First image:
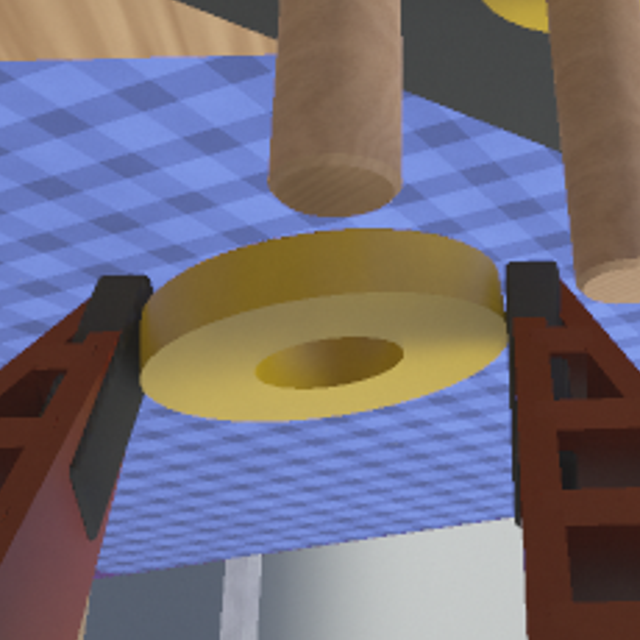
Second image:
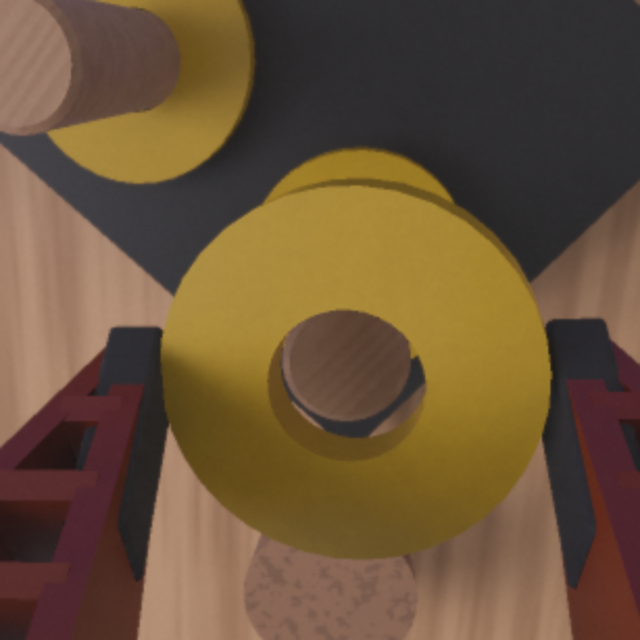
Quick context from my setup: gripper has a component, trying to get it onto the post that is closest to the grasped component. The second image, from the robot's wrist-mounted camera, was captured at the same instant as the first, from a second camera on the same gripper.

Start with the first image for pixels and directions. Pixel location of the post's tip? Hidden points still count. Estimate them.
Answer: [335, 192]
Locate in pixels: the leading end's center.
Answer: [325, 303]
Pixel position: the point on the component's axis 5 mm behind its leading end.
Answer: [329, 350]
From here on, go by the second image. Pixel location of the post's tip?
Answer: [345, 363]
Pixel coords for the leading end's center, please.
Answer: [353, 368]
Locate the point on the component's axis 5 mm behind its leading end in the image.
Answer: [347, 383]
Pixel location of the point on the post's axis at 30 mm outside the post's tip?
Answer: [335, 469]
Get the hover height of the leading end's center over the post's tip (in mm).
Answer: 11
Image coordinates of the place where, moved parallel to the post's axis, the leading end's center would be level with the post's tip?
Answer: [356, 337]
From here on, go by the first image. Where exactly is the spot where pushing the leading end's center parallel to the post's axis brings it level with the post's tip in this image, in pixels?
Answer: [328, 205]
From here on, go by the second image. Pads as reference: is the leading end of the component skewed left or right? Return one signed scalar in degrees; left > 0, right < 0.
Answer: -7.8
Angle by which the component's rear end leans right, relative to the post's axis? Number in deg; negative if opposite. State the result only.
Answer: -6.3
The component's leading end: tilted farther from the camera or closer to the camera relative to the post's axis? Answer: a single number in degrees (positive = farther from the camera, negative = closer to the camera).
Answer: 0.0
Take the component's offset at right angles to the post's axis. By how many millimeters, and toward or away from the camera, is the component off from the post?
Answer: 3 mm toward the camera.
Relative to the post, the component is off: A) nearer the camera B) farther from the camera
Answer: A
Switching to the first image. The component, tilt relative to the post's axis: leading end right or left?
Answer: Left
